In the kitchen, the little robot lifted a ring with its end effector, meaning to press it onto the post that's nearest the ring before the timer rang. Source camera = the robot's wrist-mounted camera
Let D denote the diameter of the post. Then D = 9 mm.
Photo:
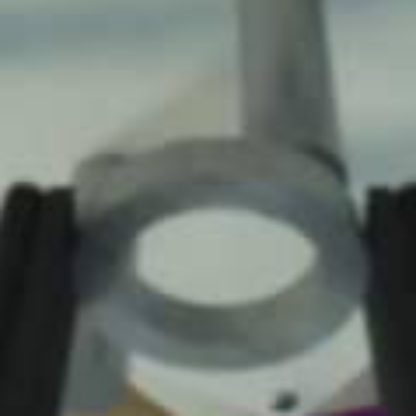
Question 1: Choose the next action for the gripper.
Move the ring 6 mm to the right. Then push it straight on.

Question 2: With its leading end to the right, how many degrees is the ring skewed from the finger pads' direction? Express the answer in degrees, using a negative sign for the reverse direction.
0

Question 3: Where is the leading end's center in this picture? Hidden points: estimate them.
(220, 240)

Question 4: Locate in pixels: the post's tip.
(295, 185)

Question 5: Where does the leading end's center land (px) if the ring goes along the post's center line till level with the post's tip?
(220, 197)
